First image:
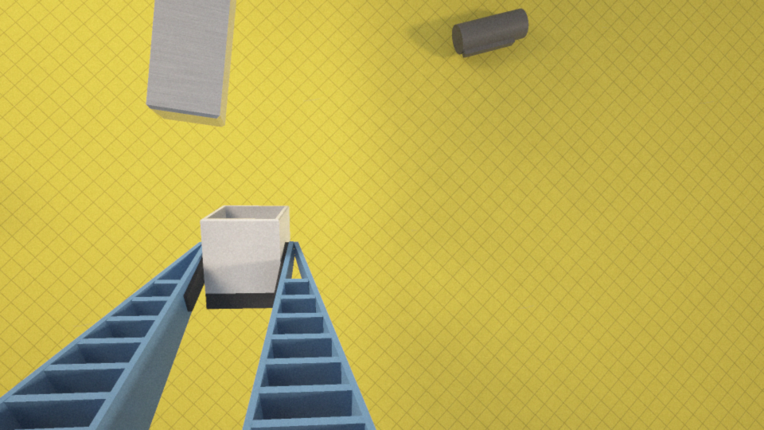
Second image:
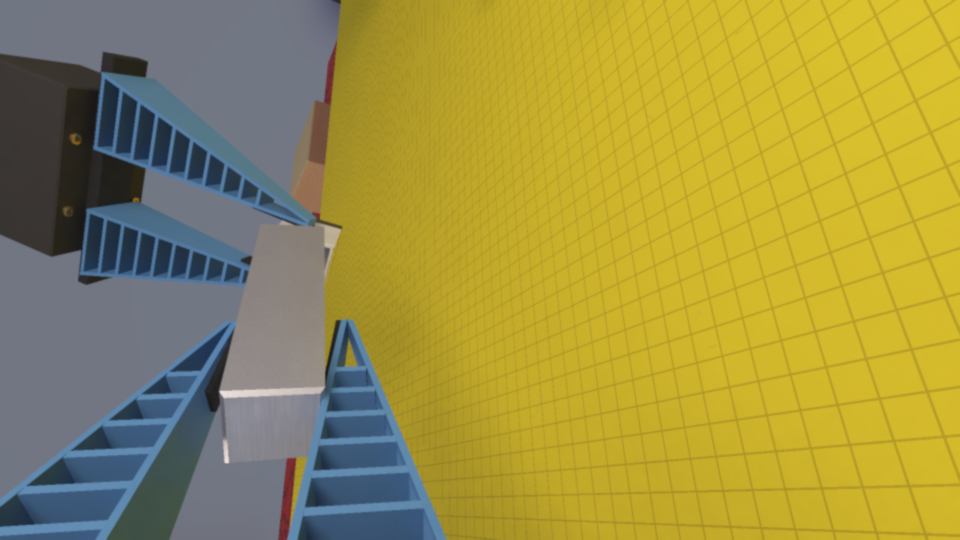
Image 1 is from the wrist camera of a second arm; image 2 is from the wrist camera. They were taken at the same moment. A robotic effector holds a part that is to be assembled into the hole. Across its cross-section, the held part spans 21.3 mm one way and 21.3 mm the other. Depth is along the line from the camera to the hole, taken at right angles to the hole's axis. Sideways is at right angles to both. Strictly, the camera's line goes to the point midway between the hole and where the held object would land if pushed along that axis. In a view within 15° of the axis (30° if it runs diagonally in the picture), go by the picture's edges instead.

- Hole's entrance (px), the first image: (248, 211)
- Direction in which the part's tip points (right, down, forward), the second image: [-0.25, -0.48, 0.84]
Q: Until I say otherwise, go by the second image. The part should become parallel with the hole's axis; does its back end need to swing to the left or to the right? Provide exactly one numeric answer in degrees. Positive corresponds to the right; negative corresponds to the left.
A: -11
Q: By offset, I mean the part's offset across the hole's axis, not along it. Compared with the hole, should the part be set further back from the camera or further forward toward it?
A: Further back
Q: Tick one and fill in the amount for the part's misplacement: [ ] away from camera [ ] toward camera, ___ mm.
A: Toward camera, 17.9 mm
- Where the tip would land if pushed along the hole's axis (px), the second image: (308, 226)
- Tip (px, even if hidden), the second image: (293, 250)
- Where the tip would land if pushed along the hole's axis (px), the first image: (195, 211)
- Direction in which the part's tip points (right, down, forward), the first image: [-0.10, 0.99, 0.03]
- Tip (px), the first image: (189, 118)
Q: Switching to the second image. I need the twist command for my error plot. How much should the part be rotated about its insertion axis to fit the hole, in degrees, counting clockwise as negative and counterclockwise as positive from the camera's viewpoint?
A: -11°
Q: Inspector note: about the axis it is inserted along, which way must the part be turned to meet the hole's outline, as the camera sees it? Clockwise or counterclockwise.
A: clockwise
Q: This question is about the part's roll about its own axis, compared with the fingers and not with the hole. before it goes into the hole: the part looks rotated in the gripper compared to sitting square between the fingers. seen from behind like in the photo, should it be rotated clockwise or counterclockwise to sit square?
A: counterclockwise
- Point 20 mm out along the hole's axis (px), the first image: (246, 155)
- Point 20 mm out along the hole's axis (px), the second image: (288, 282)
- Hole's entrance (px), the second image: (298, 264)
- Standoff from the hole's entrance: 32.3 mm
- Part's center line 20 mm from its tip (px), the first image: (194, 59)
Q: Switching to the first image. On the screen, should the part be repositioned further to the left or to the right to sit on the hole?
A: It should be repositioned further to the right.
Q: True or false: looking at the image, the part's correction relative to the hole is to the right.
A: True
